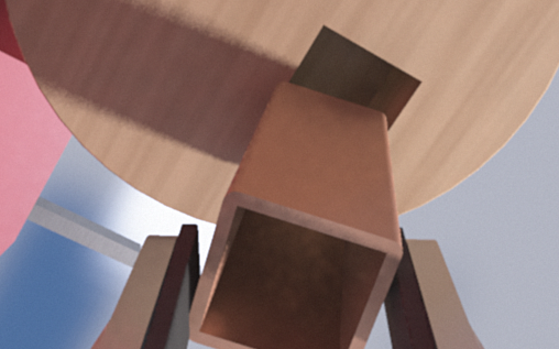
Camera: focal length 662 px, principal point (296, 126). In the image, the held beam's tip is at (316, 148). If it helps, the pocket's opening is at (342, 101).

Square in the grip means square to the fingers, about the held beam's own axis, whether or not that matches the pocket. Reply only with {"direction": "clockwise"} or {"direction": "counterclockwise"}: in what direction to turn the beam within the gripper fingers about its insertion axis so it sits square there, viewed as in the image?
{"direction": "counterclockwise"}
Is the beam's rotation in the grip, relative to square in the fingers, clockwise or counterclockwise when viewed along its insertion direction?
Clockwise
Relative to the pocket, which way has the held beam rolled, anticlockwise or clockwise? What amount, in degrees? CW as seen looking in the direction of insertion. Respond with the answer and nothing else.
anticlockwise, 14°
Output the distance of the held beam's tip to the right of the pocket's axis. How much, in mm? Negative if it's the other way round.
-6
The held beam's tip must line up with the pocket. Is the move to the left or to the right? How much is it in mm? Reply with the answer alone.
right, 6 mm
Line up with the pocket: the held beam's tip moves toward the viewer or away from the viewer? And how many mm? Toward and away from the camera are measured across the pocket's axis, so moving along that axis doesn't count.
toward, 6 mm
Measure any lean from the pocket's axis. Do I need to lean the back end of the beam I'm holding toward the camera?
No.
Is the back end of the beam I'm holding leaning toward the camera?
Yes.
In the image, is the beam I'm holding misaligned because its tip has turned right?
Yes
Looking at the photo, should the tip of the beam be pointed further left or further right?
It should be pointed further left.
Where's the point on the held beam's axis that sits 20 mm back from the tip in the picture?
(307, 195)
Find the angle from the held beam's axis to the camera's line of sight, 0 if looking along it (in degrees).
21°
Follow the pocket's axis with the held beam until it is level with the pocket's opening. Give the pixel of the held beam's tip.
(315, 138)
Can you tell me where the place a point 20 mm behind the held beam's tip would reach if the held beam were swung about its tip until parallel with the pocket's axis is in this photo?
(321, 202)
